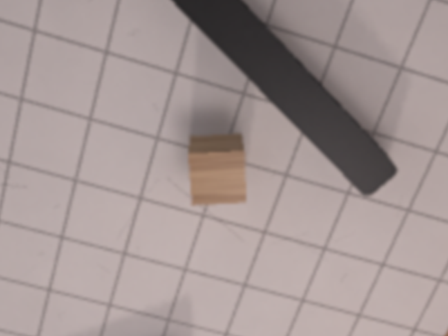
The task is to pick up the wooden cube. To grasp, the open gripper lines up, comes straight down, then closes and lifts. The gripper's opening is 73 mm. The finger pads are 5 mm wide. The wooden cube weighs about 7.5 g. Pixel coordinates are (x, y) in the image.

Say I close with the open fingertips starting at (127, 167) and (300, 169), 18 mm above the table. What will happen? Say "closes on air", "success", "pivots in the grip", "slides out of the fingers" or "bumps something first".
success
